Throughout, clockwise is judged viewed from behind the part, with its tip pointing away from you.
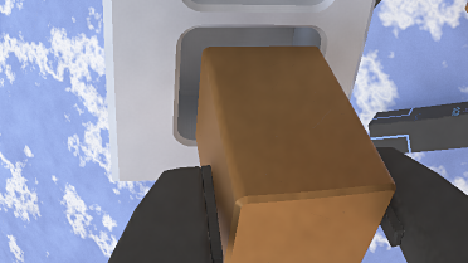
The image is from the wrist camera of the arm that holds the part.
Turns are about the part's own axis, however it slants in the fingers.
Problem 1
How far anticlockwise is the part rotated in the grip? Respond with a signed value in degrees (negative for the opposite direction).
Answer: -6

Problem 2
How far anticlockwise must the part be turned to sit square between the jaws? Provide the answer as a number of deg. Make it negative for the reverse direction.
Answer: 6
